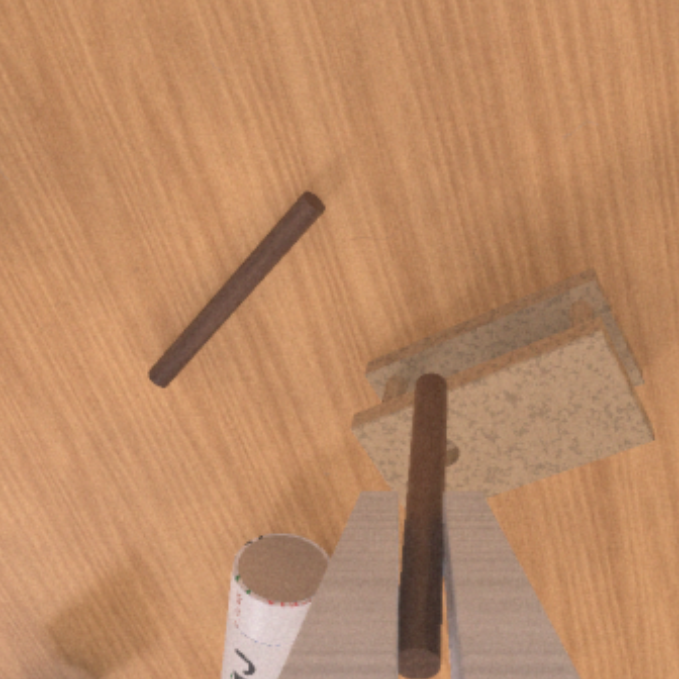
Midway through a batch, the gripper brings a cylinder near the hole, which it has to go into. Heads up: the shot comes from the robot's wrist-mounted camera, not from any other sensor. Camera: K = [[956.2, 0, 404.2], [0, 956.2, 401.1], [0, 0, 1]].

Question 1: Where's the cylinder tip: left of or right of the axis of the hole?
Left
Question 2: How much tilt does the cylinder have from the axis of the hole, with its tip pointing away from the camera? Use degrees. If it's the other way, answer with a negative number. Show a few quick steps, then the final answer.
Tip at x=431, y=387
50 mm back along its center line: x=420, y=596
If it were straight, that would be at x=399, y=596
The difference has a component of 2.4 px towards the camera
At about 5.48 px/mm, that's 2.4 / 5.48 = 0.4 mm
Its tail end leans asin(0.4 / 50) = 0° that way
Answer: 0
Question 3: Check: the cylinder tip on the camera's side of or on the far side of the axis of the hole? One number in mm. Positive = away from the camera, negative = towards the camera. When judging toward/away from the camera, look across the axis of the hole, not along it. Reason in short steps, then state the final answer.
Tip at x=431, y=387, hole at x=441, y=452
Gap along the axis ≈ 22.1 mm
Pushed straight in, it lands at x=440, y=324
Its miss has a component of 126.4 px towards the camera
Scale that way ≈ 4.15 px/mm
Offset = 126.4 / 4.15 = 30.5 mm
Answer: -30.5
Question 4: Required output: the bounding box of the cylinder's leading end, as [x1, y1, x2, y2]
[415, 373, 447, 400]
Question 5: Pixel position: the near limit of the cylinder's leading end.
x=433, y=373
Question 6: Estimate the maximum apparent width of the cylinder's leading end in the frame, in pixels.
33 px
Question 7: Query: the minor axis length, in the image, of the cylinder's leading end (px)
27 px
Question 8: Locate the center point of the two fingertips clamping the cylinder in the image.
x=420, y=519
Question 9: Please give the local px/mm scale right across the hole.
4.8
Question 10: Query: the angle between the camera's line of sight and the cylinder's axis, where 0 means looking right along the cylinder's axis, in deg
33 deg
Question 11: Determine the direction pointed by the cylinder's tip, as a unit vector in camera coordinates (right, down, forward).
[0.05, -0.56, 0.83]
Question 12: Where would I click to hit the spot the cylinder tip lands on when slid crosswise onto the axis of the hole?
x=432, y=521
